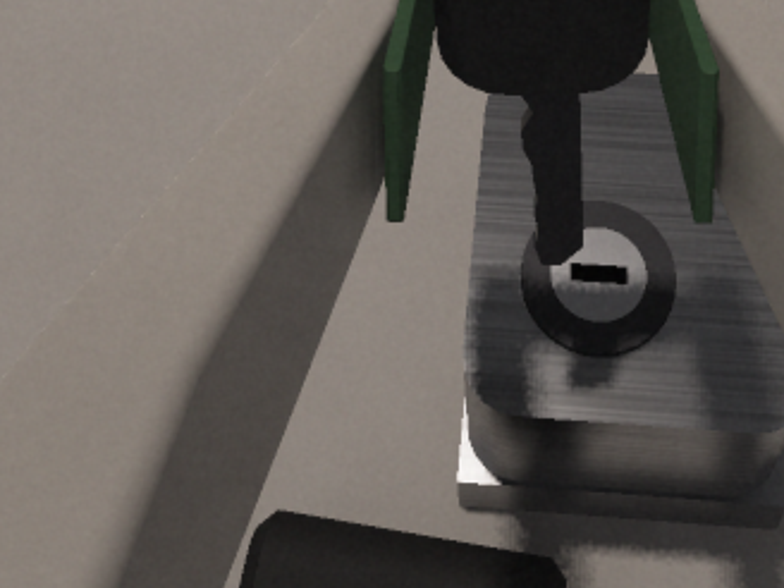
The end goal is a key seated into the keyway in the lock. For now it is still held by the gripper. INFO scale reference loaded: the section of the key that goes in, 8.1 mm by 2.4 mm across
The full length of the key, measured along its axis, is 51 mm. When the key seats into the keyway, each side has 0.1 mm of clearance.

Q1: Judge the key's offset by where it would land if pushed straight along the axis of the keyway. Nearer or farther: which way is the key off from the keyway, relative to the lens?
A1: Nearer
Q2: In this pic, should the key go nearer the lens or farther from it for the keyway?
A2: Farther
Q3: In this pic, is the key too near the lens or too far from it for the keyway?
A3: Too near
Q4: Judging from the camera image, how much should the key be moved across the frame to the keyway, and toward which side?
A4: 6 mm toward the right
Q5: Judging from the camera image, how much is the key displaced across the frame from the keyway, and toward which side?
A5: 6 mm toward the left
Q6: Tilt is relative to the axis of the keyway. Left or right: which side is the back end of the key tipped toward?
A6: Left
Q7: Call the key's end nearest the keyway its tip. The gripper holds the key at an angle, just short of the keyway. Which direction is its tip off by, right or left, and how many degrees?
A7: Right, 5 degrees
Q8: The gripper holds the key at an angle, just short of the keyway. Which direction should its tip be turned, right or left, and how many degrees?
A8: Left, 5 degrees
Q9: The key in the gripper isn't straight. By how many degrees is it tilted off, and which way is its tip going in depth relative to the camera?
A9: 21°, tip toward the camera
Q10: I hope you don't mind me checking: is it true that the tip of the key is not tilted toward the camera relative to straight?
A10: No
